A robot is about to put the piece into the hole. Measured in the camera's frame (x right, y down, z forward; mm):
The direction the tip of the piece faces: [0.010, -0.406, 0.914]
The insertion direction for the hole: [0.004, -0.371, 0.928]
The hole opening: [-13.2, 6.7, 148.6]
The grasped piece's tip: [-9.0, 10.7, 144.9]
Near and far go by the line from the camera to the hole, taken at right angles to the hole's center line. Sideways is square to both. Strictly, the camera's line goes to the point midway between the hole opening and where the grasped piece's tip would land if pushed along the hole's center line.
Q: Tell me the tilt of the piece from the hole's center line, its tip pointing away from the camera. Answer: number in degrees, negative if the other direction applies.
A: -2.2
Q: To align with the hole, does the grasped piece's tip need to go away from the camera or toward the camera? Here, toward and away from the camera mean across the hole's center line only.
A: toward
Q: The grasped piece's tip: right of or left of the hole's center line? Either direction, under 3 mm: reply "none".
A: right
